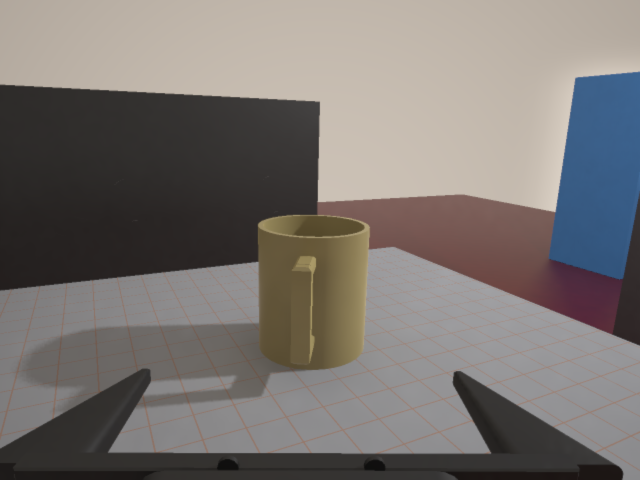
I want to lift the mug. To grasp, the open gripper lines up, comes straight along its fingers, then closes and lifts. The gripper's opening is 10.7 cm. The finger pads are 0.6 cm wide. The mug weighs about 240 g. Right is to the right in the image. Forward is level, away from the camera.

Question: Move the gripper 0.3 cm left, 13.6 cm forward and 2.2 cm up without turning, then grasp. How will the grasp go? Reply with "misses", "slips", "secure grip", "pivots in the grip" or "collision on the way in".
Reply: misses

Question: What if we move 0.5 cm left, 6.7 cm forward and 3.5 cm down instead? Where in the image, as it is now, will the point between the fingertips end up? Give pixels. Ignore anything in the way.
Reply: (296, 368)

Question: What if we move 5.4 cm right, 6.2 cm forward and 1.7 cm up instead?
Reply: (421, 278)
